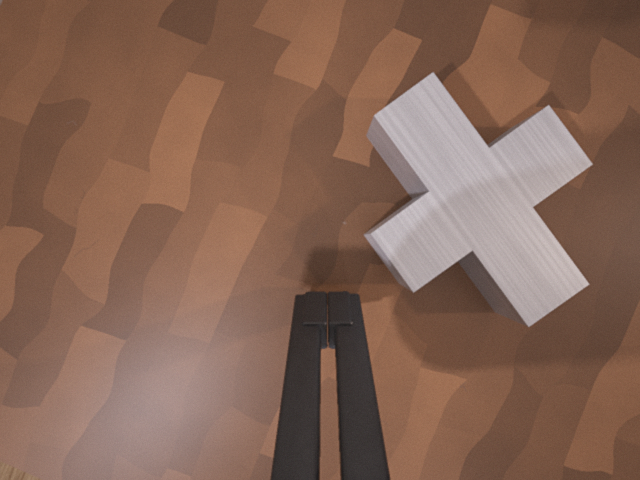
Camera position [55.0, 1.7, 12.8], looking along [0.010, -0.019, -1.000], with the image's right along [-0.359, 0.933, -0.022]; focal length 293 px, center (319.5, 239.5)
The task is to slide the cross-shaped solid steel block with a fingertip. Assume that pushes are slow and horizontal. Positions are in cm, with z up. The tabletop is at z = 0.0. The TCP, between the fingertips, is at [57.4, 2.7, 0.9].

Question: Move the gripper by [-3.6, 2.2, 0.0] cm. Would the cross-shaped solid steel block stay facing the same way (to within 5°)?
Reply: Yes

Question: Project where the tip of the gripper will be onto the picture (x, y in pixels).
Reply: [409, 239]
